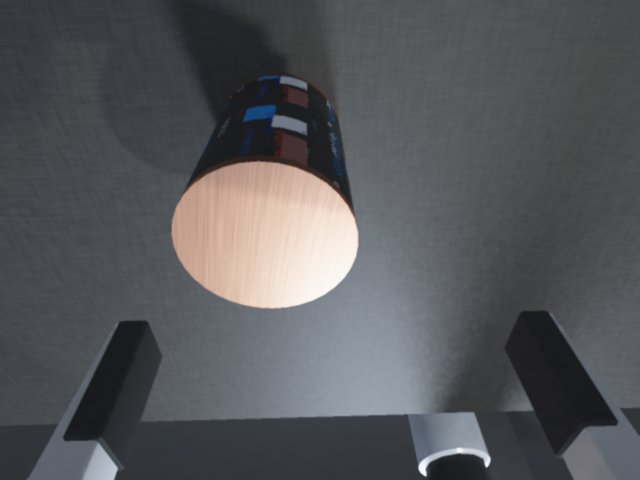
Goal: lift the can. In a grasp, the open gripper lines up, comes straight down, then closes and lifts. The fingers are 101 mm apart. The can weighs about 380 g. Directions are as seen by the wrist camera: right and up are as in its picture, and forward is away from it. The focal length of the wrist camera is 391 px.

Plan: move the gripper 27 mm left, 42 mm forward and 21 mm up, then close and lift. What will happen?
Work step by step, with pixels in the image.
Open fingertips: [131, 256] and [389, 251]
Their height above the table: 116 mm
Way in: clear.
Between the pads: nothing. They close 6 mm short of it.
Answer: The fingers miss it, and close on air.

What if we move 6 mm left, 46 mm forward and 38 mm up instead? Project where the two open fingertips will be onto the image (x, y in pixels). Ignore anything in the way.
[188, 214] and [439, 208]

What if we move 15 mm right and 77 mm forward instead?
[254, 298] and [463, 293]

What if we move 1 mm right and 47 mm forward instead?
[207, 310] and [456, 304]

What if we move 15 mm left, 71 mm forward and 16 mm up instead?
[187, 264] and [403, 260]

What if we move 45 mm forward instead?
[203, 310] and [456, 304]

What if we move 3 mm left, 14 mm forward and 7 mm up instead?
[166, 307] and [481, 300]

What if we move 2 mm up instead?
[156, 333] and [510, 324]
